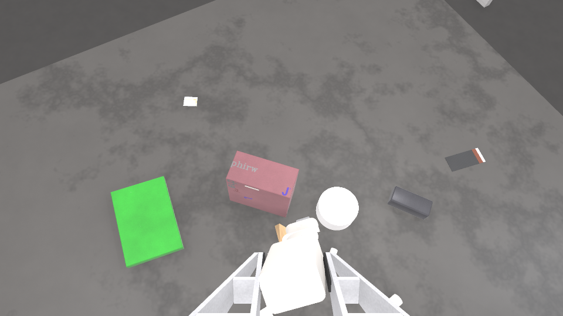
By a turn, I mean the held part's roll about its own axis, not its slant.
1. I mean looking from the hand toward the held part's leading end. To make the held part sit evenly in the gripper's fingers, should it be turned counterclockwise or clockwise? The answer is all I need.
Clockwise
